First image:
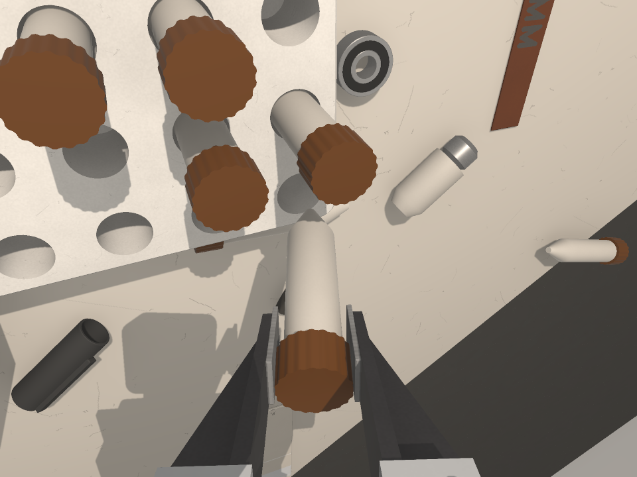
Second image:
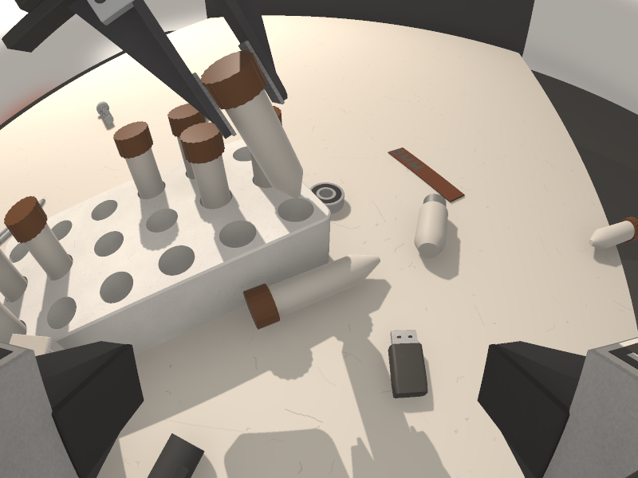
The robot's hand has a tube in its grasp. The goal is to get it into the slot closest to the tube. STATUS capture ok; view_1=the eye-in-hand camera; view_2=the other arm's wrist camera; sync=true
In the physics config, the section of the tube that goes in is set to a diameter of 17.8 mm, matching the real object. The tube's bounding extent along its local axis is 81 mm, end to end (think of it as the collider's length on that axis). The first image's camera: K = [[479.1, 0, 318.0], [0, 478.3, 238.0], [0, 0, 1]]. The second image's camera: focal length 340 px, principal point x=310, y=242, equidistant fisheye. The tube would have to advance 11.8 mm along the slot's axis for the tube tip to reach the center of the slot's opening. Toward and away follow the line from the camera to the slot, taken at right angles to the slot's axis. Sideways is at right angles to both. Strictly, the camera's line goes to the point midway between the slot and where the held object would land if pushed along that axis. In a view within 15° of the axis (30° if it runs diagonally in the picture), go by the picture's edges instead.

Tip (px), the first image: x=310, y=213
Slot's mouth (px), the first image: x=300, y=193
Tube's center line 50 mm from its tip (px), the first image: x=312, y=305
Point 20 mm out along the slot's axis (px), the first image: x=317, y=220
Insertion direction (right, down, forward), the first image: [-0.36, -0.59, 0.73]
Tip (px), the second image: x=296, y=195
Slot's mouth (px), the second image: x=295, y=209
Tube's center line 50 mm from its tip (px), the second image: x=258, y=125
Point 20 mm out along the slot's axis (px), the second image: x=294, y=180
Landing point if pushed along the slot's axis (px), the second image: x=297, y=211
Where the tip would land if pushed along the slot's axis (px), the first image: x=300, y=197

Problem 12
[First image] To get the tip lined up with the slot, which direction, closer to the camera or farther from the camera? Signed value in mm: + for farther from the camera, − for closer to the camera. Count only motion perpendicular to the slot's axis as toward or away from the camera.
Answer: -1.8

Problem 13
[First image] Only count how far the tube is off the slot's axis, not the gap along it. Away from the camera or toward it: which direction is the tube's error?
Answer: Away from the camera.

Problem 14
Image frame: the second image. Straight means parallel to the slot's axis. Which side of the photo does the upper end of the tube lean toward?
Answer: The left.

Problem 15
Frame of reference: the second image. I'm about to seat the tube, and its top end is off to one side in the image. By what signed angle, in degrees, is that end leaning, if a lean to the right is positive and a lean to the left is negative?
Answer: -17.1°

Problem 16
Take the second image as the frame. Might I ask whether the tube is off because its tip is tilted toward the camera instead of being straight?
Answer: No
